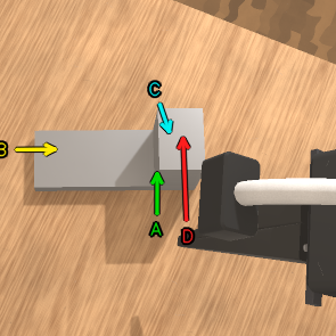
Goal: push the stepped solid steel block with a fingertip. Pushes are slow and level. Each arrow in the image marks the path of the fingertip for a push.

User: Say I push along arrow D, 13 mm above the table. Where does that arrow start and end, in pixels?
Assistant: From (186, 219) to (183, 138)

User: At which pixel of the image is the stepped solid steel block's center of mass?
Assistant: (144, 154)

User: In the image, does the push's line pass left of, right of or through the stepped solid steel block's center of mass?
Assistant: Right of it

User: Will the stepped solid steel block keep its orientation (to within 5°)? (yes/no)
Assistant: no
